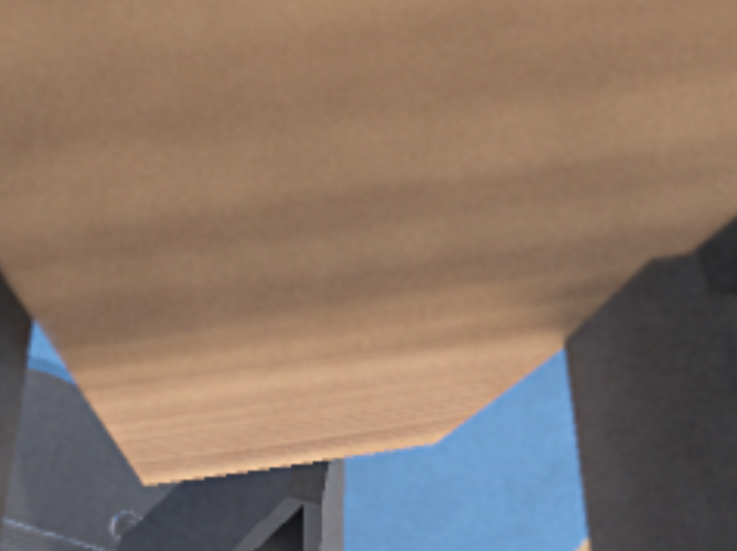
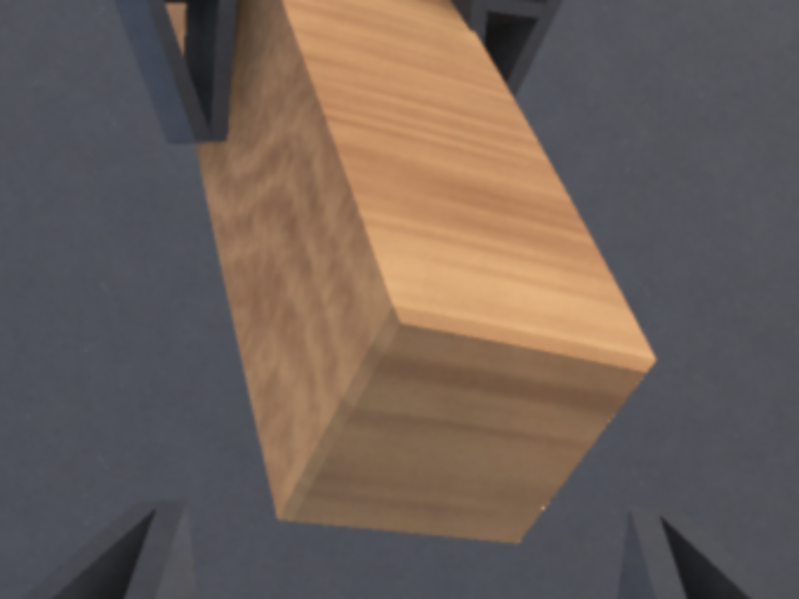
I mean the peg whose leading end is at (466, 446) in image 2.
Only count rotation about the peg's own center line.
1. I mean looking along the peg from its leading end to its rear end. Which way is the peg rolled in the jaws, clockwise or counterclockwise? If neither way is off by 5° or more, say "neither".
clockwise

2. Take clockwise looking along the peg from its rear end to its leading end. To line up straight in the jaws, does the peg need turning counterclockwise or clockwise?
clockwise

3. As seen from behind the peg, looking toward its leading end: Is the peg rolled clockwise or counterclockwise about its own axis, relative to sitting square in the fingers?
counterclockwise
